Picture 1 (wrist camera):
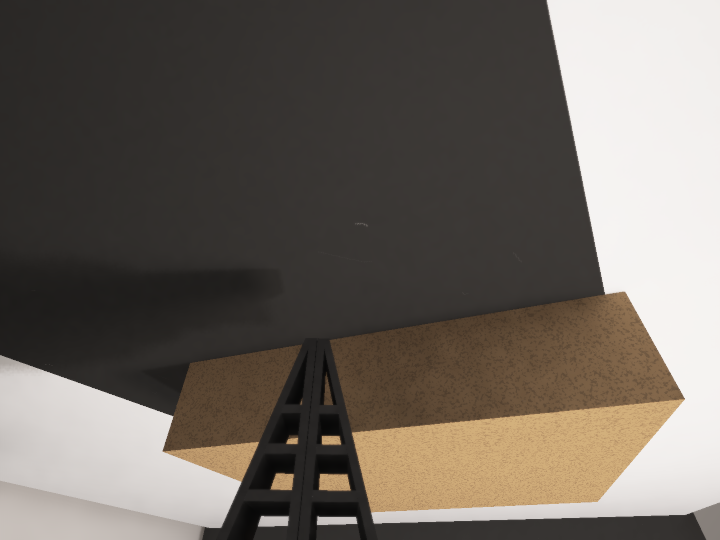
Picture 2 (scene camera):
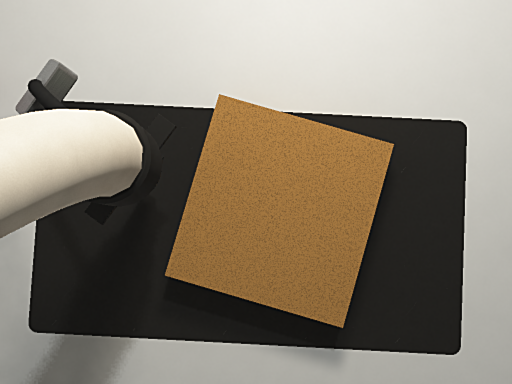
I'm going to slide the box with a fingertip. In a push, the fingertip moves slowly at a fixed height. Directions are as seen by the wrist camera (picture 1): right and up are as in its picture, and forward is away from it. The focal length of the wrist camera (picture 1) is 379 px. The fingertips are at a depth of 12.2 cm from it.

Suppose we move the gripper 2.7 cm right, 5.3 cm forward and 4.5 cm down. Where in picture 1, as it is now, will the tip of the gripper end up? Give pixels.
[389, 422]

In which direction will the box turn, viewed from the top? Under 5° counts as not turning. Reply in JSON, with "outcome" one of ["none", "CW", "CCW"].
{"outcome": "none"}

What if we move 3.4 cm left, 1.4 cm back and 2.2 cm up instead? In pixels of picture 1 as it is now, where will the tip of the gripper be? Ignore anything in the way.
[196, 283]

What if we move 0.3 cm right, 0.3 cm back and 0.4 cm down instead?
[326, 365]

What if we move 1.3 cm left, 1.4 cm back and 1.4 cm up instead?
[268, 311]
